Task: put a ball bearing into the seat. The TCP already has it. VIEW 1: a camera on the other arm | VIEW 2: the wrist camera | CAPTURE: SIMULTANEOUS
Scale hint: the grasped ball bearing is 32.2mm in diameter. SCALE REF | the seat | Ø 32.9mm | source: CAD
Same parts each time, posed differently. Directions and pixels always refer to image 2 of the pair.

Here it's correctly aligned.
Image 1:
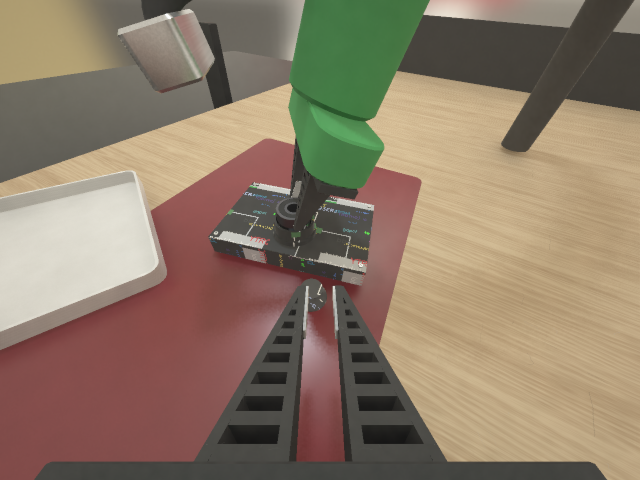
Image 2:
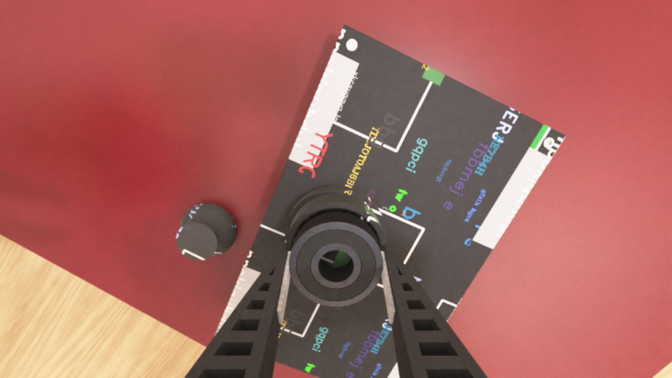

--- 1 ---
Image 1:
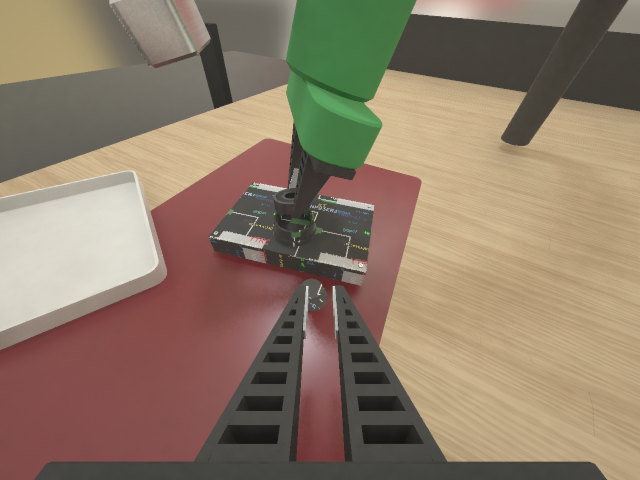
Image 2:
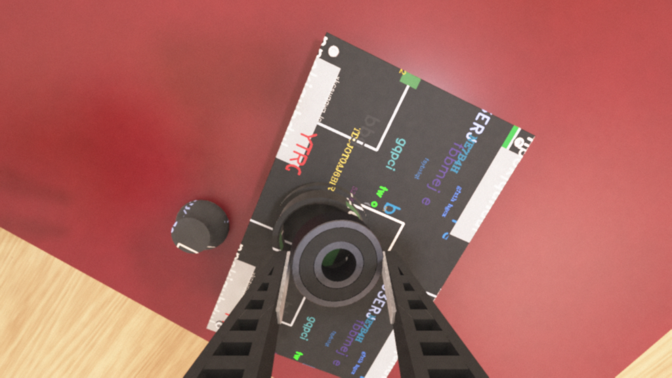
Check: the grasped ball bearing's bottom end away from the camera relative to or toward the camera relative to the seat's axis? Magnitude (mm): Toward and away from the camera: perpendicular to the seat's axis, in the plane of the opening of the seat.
toward, 1.1 mm

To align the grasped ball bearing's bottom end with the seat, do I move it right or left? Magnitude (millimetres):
left, 5.8 mm
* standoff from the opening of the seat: 10.2 mm

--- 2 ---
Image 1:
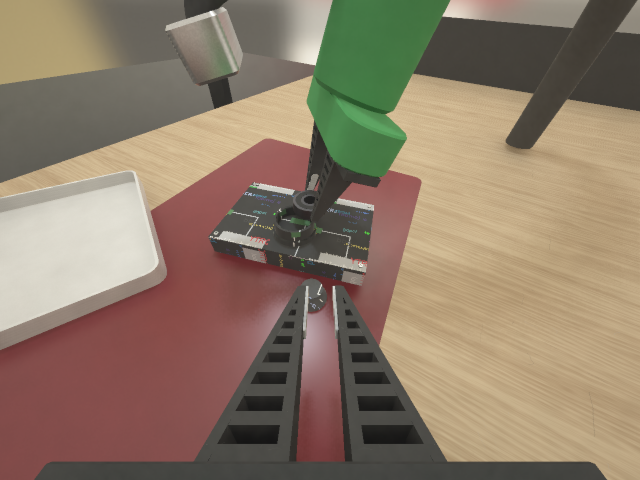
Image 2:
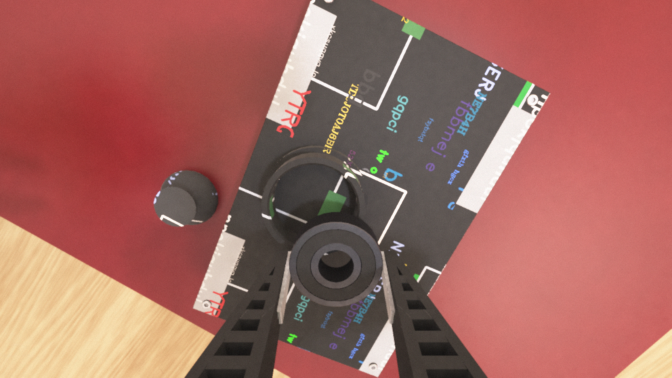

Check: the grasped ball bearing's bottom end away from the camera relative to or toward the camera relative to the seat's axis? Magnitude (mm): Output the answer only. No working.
away, 15.4 mm

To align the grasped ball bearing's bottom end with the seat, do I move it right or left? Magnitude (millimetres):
left, 9.9 mm
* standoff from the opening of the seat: 3.1 mm

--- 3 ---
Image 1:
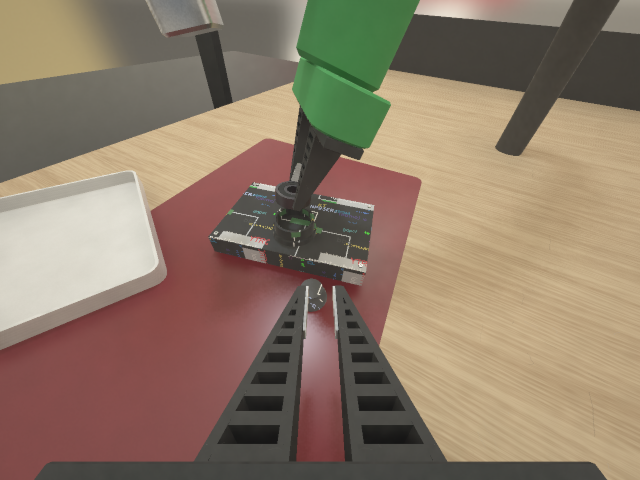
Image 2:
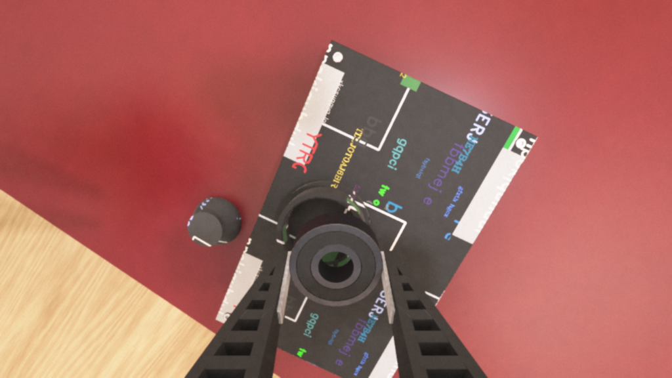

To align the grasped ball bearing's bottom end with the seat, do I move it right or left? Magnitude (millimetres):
left, 7.7 mm
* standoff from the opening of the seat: 15.4 mm

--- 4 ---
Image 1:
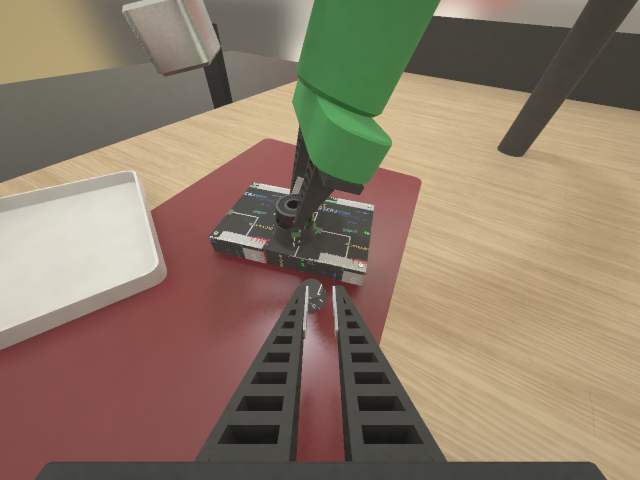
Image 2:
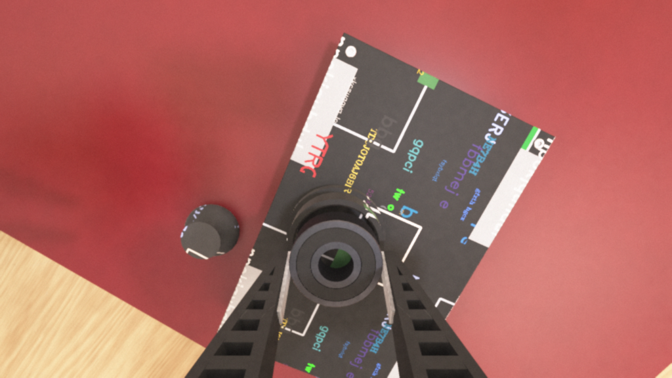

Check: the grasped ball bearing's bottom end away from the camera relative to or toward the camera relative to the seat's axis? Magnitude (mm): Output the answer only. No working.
away, 0.1 mm

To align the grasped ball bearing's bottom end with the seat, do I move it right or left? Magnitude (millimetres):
0.0 mm
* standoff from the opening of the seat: 5.9 mm

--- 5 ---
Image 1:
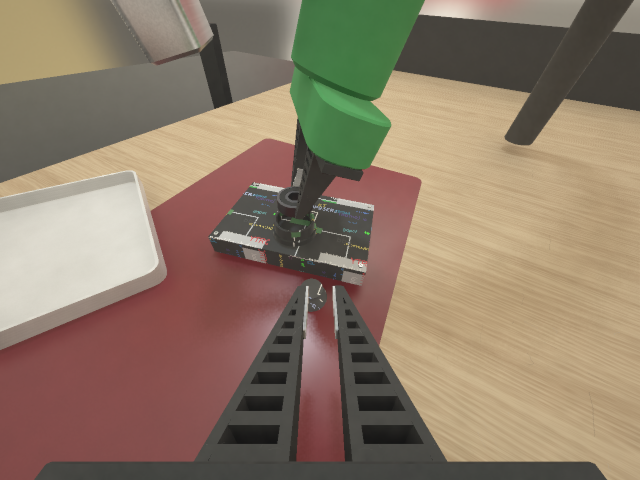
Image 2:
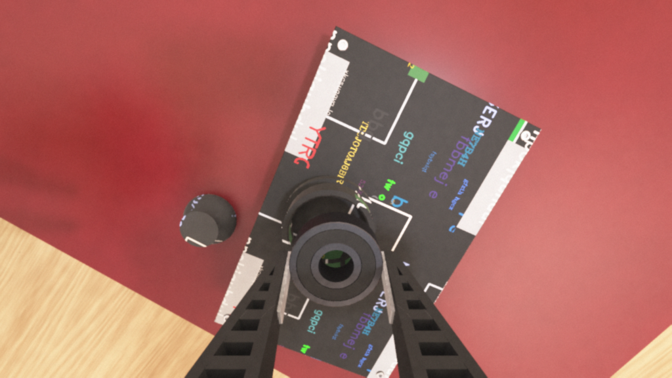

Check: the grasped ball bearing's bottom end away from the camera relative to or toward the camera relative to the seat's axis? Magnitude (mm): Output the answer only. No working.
away, 1.8 mm

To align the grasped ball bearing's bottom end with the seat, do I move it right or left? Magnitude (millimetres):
left, 3.0 mm
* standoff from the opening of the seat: 12.1 mm
